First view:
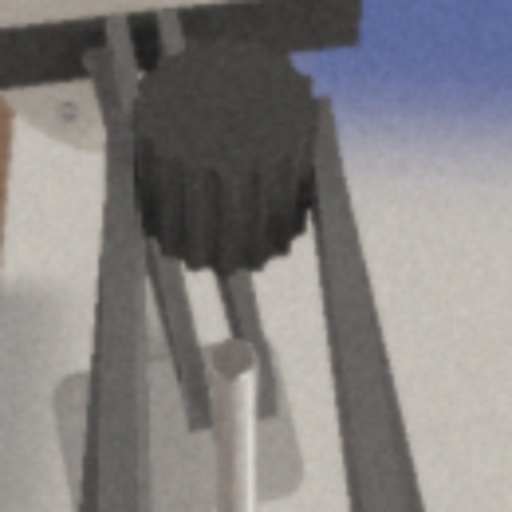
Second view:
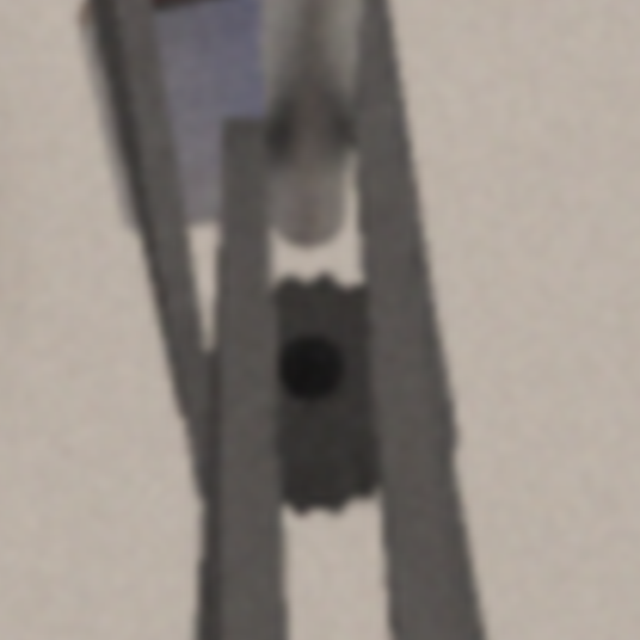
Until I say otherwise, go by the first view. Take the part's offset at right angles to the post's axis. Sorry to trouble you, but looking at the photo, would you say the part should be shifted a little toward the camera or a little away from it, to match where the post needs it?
toward

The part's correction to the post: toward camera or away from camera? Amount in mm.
Toward camera, 3.8 mm.
